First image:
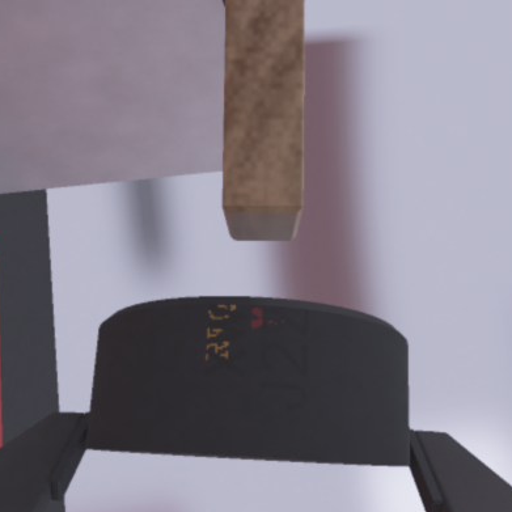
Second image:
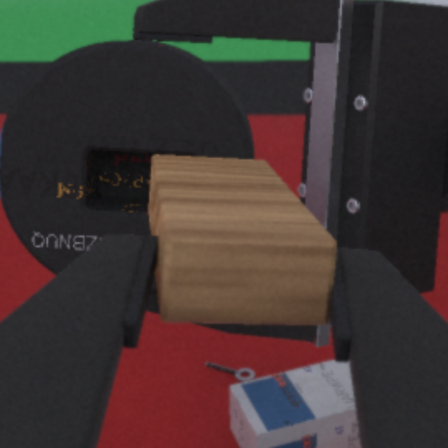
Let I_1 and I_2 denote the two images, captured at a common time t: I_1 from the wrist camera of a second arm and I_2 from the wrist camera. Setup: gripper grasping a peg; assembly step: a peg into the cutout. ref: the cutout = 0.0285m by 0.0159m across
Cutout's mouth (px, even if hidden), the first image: [240, 329]
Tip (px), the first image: [262, 228]
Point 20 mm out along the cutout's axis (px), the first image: [244, 243]
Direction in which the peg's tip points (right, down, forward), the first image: [-0.02, 1.00, -0.08]
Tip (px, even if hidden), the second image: [207, 186]
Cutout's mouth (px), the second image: [140, 183]
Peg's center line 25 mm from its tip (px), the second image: [220, 215]
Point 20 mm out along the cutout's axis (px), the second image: [127, 200]
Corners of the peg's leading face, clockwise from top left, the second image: [155, 157], [261, 163], [257, 213], [152, 209]
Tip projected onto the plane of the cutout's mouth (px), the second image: [211, 173]
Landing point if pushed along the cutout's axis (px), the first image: [258, 309]
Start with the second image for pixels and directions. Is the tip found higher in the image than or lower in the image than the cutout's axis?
Higher
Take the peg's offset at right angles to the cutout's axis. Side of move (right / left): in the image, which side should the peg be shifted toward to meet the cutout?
Left
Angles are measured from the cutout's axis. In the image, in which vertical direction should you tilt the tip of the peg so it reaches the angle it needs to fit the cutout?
Down
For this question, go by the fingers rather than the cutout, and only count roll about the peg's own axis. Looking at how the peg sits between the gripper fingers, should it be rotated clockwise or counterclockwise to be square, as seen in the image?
Counterclockwise
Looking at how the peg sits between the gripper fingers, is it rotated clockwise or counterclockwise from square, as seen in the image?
Clockwise
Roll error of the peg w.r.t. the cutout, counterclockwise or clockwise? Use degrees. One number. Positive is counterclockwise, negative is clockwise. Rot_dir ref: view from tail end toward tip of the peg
-1
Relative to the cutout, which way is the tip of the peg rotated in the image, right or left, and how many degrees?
Left, 10 degrees
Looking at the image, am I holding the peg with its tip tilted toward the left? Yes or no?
Yes
